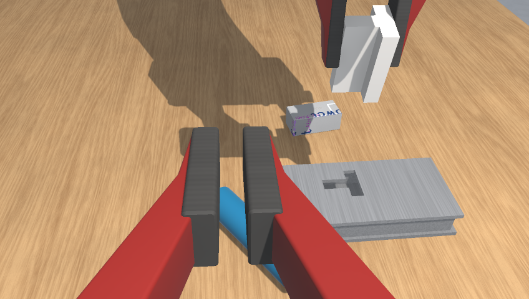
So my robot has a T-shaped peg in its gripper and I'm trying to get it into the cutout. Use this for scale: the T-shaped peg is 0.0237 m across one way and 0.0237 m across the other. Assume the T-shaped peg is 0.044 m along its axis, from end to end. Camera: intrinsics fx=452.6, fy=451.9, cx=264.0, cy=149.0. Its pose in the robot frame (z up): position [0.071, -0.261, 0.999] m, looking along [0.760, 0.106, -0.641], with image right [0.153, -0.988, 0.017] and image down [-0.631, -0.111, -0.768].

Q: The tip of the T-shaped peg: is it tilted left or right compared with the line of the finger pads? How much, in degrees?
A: 0°
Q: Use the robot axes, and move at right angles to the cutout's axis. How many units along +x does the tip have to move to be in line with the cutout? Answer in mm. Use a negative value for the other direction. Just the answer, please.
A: -0.6
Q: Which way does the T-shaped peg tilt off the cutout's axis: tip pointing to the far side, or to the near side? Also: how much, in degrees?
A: 13° to the far side
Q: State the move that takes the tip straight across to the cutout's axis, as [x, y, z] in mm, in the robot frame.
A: [-0.6, -3.3, 0.0]
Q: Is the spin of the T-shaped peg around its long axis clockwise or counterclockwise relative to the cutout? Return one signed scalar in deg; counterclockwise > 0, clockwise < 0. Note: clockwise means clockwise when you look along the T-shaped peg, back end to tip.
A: -2
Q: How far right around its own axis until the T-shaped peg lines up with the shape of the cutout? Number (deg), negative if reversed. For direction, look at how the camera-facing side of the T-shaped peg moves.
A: +2
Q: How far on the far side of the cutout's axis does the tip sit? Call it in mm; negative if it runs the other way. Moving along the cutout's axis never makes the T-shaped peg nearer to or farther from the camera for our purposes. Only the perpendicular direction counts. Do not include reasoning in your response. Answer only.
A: +0.3
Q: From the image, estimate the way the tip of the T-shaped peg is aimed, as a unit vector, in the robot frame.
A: [0.23, 0.05, -0.97]
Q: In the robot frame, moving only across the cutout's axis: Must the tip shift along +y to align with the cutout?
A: no
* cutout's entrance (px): x=341, y=183
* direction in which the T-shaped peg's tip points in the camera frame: [-0.03, 0.59, 0.81]
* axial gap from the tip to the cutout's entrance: 72.8 mm
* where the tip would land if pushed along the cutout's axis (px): x=336, y=182
